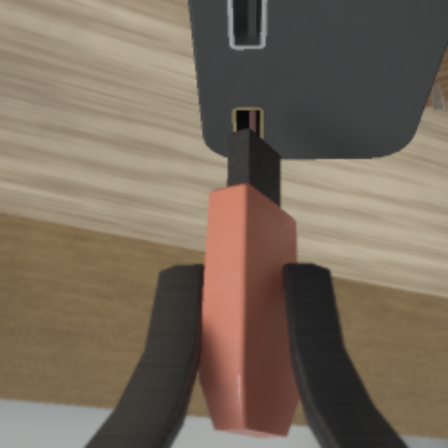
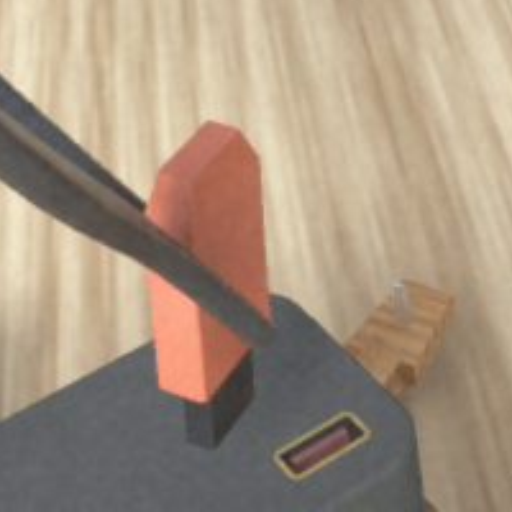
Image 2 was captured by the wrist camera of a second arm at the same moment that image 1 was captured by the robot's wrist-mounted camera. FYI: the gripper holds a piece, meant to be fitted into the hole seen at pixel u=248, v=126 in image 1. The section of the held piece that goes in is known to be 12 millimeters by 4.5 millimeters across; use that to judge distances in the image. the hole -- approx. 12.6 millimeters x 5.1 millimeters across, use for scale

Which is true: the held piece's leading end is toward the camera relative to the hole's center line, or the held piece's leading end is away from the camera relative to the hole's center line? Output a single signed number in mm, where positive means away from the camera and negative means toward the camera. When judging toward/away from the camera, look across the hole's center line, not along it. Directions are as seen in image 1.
-14.4
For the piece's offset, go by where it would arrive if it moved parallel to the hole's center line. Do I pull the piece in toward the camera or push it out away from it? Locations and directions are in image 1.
Push it out away from the camera, 14.4 mm.
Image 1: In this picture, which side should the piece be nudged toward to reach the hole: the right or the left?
It should be nudged toward the left.
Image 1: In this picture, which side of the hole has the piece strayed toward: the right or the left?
It has strayed toward the right.
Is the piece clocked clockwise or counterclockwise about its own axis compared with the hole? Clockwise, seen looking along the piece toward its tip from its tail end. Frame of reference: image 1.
counterclockwise
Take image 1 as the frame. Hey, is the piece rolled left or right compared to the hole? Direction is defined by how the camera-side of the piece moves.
left
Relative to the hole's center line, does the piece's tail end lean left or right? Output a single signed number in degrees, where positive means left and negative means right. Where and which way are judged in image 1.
2
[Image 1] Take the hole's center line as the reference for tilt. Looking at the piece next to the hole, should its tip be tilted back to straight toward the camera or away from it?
Its tip should be tilted back away from the camera.
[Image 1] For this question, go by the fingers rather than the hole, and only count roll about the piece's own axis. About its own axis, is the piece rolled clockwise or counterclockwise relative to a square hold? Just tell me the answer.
counterclockwise
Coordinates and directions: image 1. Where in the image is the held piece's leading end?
[255, 144]
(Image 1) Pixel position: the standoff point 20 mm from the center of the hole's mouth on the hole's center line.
[249, 211]
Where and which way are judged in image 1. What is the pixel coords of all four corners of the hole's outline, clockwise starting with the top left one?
[235, 109], [260, 109], [259, 142], [236, 143]
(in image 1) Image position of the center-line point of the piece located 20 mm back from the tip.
[254, 250]
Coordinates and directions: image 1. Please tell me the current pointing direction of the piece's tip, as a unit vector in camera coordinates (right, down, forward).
[0.02, -0.82, 0.57]
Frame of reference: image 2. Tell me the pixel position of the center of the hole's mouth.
[322, 445]
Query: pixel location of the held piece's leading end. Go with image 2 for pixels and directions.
[221, 419]
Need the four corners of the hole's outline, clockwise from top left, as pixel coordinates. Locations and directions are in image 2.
[277, 456], [347, 414], [366, 434], [296, 476]
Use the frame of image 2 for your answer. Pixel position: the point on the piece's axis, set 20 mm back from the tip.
[212, 309]
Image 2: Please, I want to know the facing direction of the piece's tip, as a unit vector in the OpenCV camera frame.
[0.05, 0.89, 0.45]
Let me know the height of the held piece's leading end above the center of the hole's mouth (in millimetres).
13.8
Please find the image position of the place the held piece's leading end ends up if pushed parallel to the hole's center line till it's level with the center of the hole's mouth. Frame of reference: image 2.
[235, 488]
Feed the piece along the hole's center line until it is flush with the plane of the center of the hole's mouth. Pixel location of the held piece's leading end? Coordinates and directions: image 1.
[254, 85]
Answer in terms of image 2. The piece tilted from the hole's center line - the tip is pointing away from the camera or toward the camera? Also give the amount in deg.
1° toward
